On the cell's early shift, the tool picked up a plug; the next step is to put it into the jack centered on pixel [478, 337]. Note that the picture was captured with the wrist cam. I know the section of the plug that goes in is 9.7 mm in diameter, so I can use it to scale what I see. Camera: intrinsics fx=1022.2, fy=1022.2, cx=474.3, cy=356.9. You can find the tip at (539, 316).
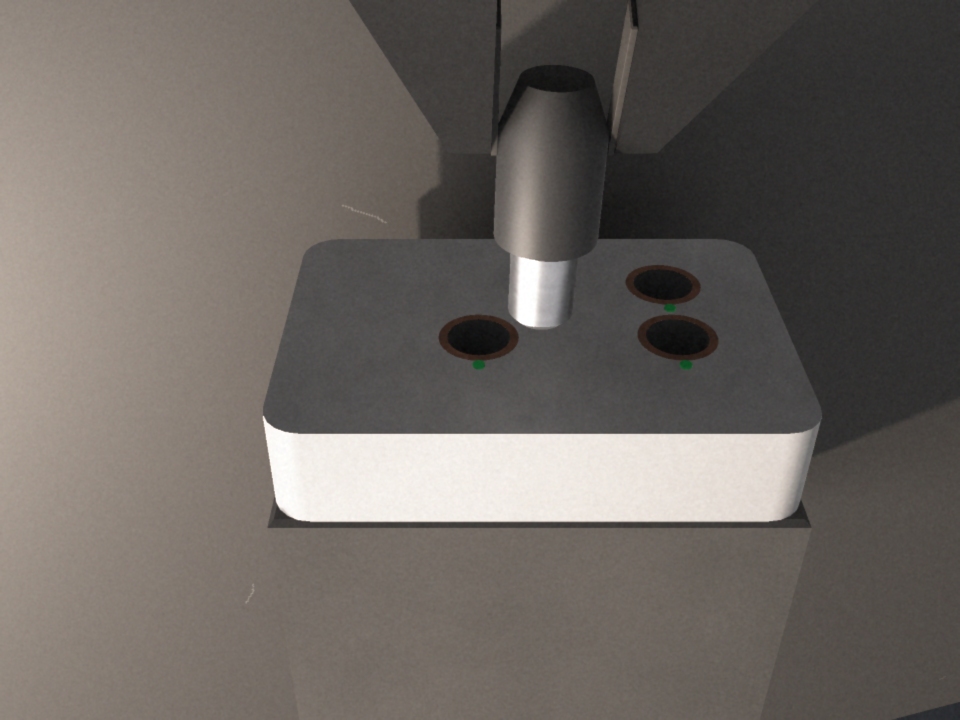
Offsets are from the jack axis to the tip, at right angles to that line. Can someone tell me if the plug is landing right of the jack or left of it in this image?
It's landing right of it.
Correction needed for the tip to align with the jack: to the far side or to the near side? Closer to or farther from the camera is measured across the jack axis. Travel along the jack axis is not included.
Far side
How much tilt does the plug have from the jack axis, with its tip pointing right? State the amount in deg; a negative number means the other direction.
-1
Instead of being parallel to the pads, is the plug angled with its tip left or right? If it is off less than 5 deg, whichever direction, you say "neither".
neither
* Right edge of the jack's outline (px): (510, 337)
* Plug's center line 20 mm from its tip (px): (548, 197)
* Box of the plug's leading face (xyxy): [517, 304, 562, 329]
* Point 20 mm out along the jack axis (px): (478, 230)
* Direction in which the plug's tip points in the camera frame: [-0.02, 0.81, 0.59]
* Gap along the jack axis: 10.9 mm
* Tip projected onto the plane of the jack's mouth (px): (537, 374)
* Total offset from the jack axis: 13.9 mm
